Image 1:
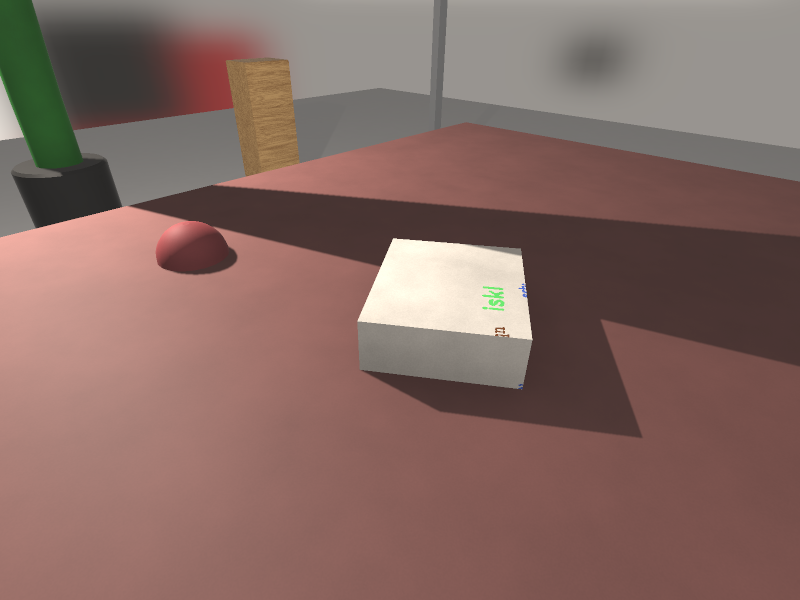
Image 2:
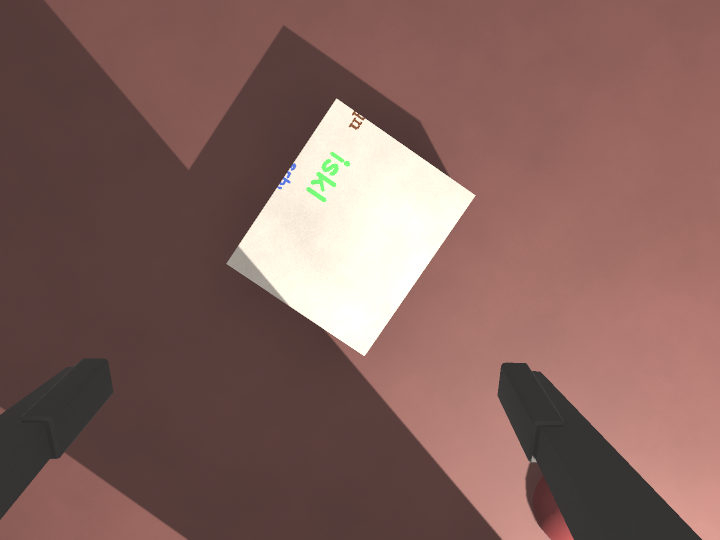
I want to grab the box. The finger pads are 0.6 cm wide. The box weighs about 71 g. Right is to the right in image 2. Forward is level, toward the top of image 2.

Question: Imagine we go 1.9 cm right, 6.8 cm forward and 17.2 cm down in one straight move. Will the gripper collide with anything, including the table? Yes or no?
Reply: Yes
